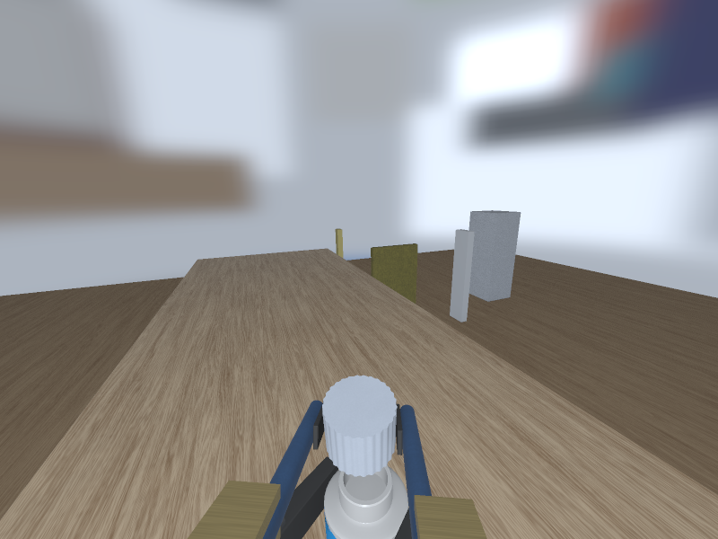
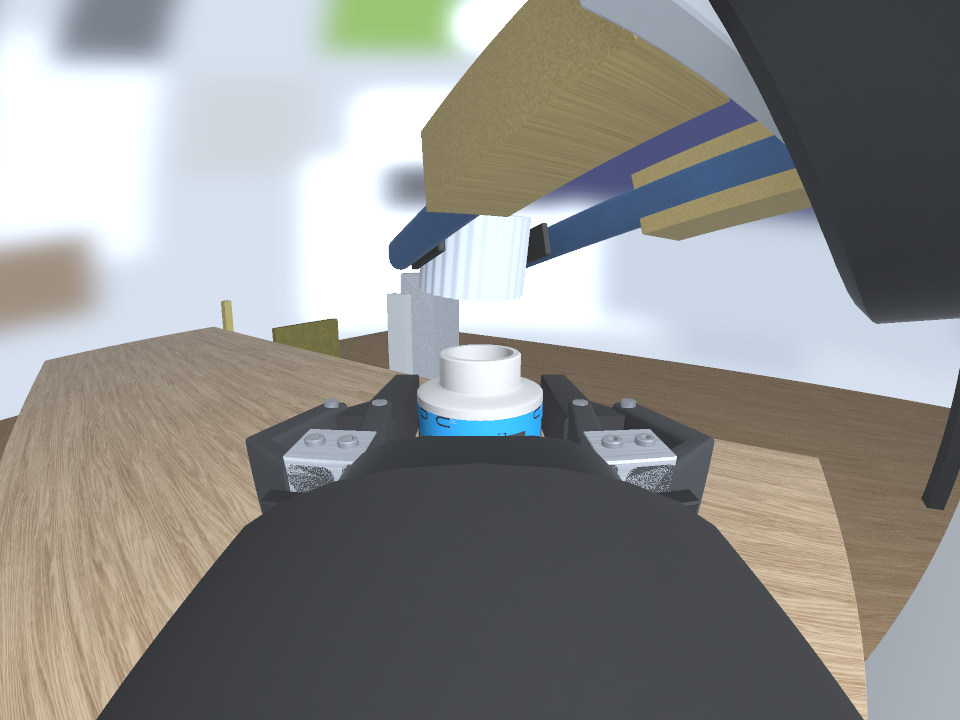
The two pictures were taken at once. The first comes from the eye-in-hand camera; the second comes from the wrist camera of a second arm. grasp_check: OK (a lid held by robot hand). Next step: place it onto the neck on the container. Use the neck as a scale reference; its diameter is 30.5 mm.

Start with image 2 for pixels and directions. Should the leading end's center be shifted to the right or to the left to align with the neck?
Right

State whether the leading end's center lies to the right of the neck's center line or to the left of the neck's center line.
Left

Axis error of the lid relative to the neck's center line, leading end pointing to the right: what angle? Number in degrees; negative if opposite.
-5

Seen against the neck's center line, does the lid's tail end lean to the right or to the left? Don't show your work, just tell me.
Right

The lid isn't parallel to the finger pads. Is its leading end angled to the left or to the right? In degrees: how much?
0 degrees

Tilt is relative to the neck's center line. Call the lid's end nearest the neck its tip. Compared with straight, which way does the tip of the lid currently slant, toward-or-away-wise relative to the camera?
Away from the camera

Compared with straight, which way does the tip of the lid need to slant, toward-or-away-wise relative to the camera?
Toward the camera
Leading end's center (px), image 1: (360, 439)
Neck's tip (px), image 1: (365, 477)
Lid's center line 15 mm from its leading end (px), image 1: (360, 420)
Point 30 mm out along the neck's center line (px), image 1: (364, 433)
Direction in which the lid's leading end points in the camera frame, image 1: [0.03, 0.91, 0.41]
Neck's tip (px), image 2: (480, 352)
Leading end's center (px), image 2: (471, 289)
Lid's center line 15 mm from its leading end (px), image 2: (474, 248)
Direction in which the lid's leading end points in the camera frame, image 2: [-0.09, 0.93, 0.37]
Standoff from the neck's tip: 23.3 mm
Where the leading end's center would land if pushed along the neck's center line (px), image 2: (471, 351)
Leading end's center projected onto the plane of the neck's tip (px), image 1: (361, 473)

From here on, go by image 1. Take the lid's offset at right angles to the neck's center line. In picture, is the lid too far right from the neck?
No

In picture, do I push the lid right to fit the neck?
Yes
